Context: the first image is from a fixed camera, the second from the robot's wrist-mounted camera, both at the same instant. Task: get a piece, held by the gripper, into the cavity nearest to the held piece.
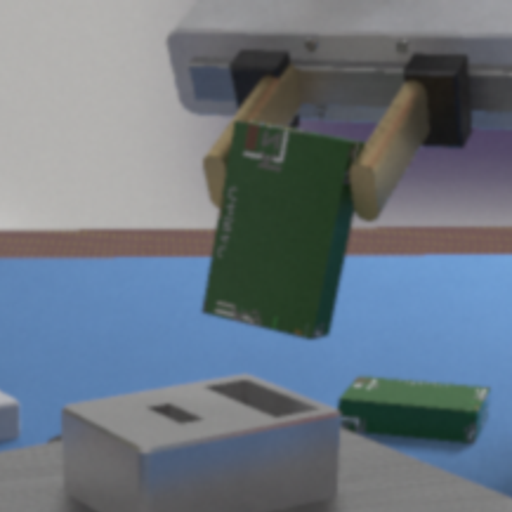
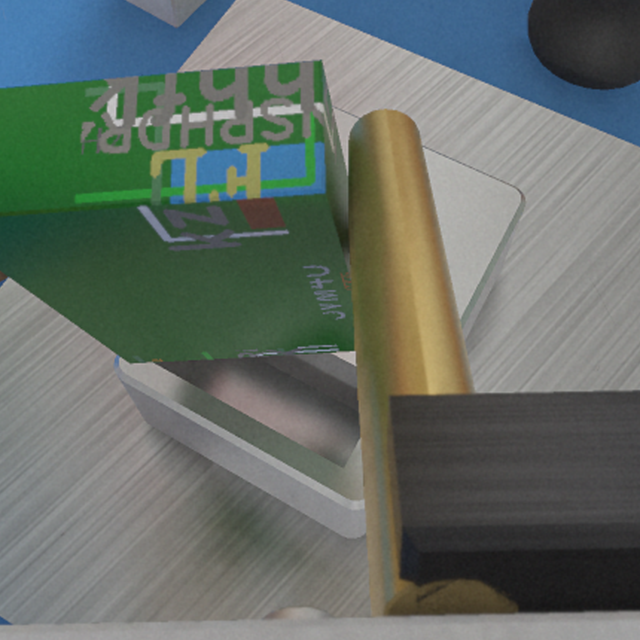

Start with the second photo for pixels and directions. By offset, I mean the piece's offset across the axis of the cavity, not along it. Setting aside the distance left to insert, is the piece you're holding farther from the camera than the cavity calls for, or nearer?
Farther
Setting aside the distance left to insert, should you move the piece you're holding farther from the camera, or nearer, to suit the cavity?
Nearer
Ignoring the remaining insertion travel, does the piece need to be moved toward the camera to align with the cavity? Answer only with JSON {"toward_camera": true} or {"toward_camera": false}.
{"toward_camera": true}
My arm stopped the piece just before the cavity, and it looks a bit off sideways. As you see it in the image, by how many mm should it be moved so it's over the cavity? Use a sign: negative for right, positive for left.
-1 mm
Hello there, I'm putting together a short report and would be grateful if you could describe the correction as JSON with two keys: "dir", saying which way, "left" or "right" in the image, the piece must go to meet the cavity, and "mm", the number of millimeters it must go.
{"dir": "right", "mm": 1}
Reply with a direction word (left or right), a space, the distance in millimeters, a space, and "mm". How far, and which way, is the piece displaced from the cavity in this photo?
left 1 mm
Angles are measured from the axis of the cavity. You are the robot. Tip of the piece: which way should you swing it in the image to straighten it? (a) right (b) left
b
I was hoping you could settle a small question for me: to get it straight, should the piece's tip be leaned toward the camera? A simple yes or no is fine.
Yes
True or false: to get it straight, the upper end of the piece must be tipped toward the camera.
False
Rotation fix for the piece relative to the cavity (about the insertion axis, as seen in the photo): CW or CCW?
CW
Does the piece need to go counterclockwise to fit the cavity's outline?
No
